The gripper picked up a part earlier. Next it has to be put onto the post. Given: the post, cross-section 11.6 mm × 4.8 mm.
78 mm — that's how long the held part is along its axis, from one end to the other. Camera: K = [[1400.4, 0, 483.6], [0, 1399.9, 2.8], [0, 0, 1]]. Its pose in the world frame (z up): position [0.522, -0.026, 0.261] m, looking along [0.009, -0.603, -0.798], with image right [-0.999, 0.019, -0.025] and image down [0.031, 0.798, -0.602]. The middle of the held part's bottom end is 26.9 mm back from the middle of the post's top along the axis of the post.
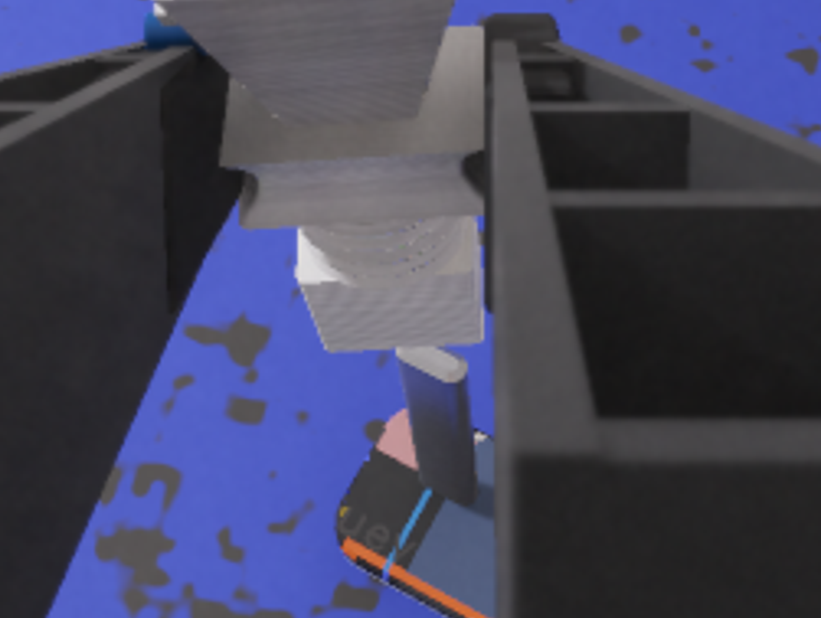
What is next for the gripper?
Swing the part's top 2 degrees right, pivoting on its lower end. Twist it 30 degrees clockwise, as seen from its top. Move the part 0.25 cm right and 0.35 cm farther from the camera. Then push it straight on.
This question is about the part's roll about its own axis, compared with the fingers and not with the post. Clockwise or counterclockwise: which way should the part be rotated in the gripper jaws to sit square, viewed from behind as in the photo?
Clockwise
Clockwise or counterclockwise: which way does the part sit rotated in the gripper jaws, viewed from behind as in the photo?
Counterclockwise
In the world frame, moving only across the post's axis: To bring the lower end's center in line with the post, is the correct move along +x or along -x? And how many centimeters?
-x, 0.19 cm
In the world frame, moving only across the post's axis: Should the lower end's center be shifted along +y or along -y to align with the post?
-y
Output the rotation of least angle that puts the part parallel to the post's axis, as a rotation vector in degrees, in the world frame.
[1, -2, 0]
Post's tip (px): [430, 353]
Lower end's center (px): [404, 298]
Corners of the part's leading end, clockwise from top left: [327, 255], [480, 245], [484, 344], [324, 353]
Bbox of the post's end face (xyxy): [403, 337, 458, 370]
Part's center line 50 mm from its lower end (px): [351, 95]
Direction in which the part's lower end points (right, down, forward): [0.06, 0.58, 0.81]
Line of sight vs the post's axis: 23 degrees
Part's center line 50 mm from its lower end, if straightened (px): [369, 86]
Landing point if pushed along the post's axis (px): [417, 378]
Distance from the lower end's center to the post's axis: 0.43 cm
